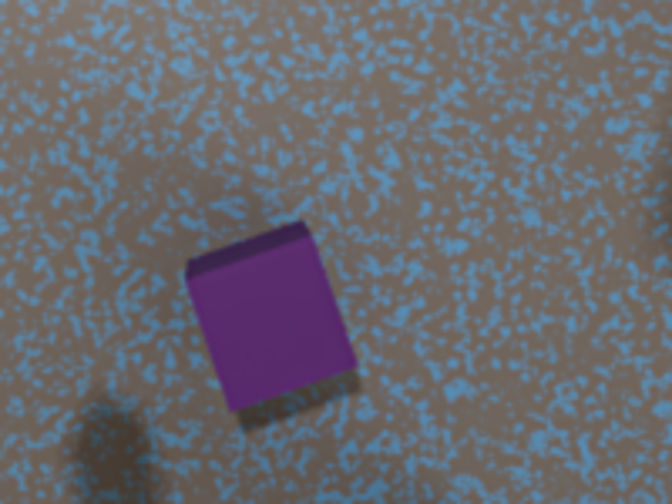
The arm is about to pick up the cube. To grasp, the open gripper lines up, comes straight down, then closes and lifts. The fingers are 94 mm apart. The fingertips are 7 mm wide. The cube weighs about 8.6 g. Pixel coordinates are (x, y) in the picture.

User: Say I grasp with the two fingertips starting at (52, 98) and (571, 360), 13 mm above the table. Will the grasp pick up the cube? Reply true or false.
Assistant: false
